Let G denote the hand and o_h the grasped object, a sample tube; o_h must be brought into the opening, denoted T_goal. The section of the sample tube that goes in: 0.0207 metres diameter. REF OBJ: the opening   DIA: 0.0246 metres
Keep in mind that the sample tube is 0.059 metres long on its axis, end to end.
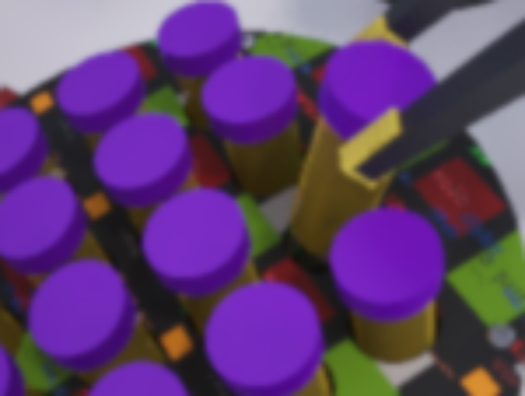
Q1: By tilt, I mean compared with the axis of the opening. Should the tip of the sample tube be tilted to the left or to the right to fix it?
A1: The tip should be tilted to the right.
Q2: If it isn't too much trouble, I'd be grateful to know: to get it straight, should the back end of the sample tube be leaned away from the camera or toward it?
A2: Away
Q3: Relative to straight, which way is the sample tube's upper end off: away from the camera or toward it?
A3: Its upper end is off toward the camera.
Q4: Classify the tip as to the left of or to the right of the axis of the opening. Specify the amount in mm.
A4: Right, 0.5 mm
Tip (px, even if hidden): [326, 225]
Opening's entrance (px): [326, 236]
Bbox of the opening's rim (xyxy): [283, 200, 370, 274]
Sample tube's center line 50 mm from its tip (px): [372, 107]
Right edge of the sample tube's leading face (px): [358, 223]
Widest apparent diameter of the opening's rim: 88 px
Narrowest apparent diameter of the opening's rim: 73 px
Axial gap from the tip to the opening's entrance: 5.2 mm
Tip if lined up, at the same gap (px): [324, 226]
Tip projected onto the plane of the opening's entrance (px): [328, 236]
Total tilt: 18.8 degrees
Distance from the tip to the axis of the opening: 0.5 mm
